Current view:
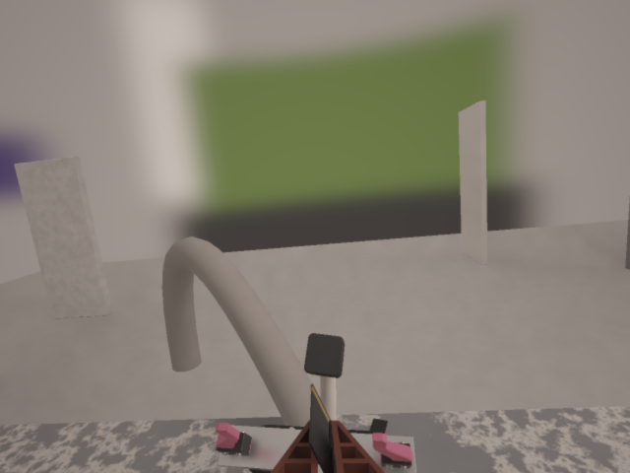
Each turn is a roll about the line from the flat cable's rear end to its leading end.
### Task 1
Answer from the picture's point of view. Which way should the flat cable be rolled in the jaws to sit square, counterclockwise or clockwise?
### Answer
Clockwise
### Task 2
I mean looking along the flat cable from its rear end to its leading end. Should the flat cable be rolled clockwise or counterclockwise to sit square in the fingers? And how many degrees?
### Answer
28.1° clockwise
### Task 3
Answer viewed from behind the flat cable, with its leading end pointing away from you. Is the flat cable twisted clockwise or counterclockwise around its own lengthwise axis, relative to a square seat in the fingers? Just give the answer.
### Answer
Counterclockwise
